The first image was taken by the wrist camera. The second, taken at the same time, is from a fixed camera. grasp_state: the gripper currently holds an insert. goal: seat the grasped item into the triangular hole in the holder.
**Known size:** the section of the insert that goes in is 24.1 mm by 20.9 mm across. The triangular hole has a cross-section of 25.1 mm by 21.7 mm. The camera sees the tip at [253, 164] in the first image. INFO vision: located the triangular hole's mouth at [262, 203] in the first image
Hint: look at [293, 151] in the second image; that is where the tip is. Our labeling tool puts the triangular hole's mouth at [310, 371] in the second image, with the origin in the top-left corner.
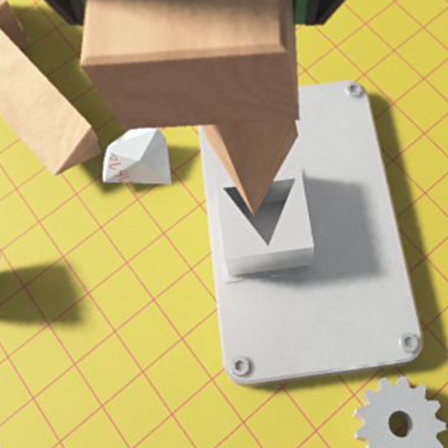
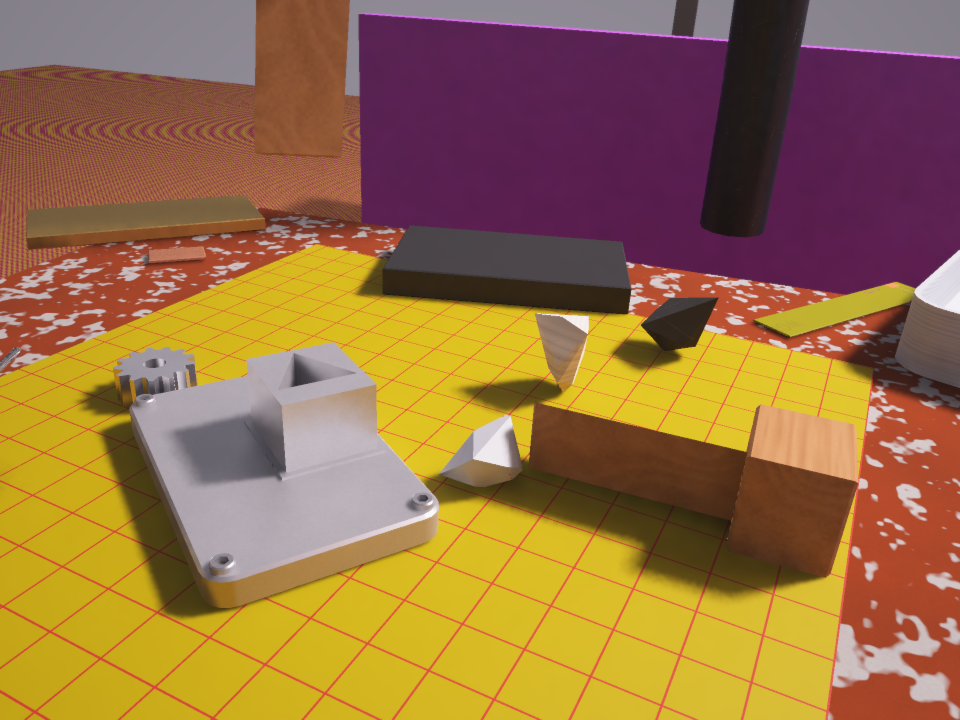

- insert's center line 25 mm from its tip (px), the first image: [240, 126]
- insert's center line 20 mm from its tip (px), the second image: [295, 77]
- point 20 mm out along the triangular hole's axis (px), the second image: [307, 311]
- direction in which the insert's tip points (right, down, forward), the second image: [-0.12, 0.91, 0.40]
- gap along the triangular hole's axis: 65 mm
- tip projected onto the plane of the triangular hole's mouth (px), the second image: [303, 356]
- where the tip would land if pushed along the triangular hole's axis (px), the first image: [260, 235]
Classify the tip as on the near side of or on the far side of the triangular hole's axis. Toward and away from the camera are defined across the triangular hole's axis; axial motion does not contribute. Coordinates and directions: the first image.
near side
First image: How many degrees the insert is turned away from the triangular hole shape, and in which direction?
7° clockwise
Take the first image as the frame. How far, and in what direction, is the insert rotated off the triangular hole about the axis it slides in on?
7 degrees clockwise
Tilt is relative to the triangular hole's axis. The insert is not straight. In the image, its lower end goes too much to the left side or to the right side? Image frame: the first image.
right
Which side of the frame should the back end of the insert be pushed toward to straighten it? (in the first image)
Right
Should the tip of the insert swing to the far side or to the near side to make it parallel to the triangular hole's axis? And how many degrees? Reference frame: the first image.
0°
